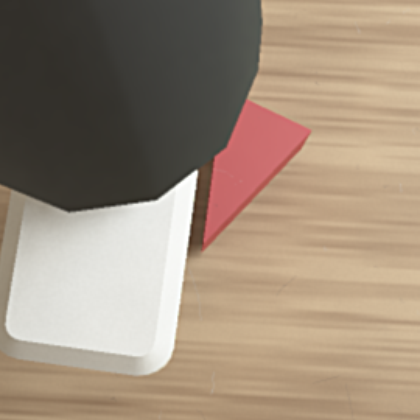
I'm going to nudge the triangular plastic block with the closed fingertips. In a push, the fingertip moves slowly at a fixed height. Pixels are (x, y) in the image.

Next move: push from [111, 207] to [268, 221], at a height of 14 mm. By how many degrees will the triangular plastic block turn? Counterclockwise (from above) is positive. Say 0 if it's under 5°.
58
